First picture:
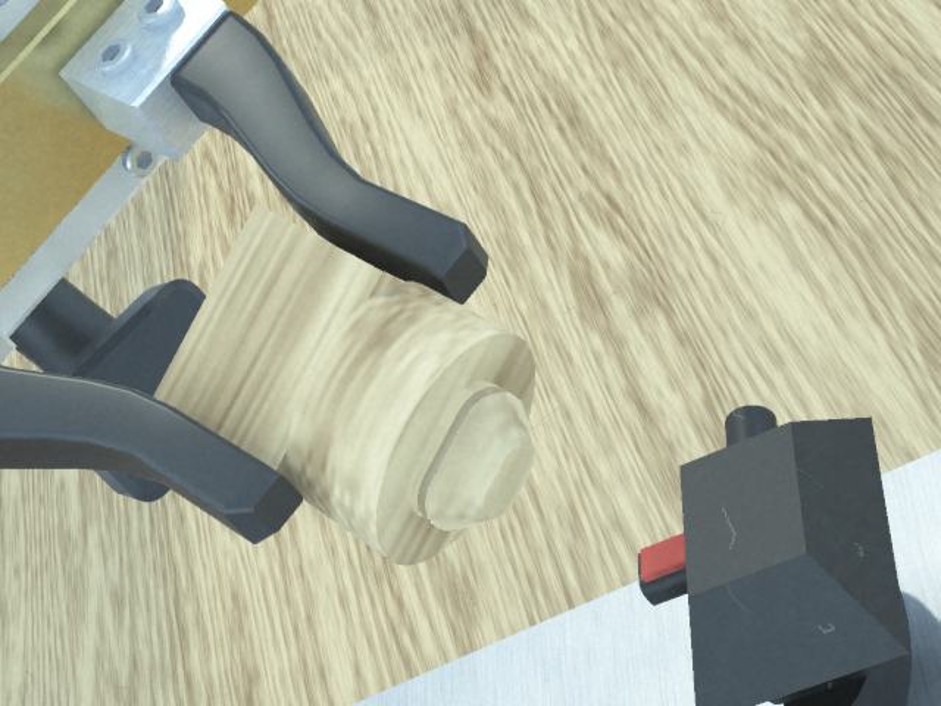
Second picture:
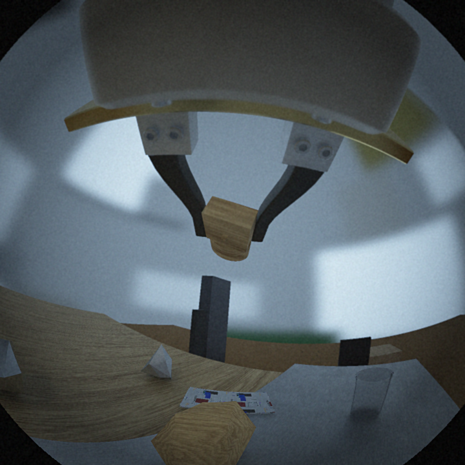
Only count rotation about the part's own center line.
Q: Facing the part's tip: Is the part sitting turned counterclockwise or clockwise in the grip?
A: counterclockwise
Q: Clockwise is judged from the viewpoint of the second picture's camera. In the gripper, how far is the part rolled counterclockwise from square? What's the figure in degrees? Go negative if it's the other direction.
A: -18
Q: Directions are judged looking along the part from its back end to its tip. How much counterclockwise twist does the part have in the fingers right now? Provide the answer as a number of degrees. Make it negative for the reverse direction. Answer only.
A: -18
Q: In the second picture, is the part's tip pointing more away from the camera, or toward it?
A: away
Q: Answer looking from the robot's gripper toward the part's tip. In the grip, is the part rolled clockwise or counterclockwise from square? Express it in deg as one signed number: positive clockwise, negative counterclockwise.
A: 18
